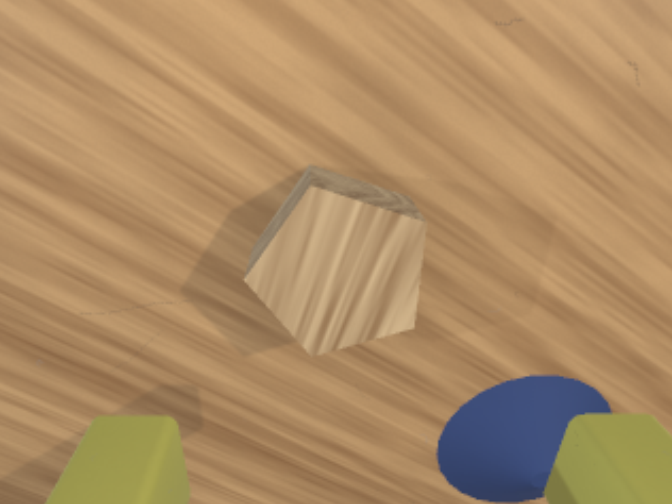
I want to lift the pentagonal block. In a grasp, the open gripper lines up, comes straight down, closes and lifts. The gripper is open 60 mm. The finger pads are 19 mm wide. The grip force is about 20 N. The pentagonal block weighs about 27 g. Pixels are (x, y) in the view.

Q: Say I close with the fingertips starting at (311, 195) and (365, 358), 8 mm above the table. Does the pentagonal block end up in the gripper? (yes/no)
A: no
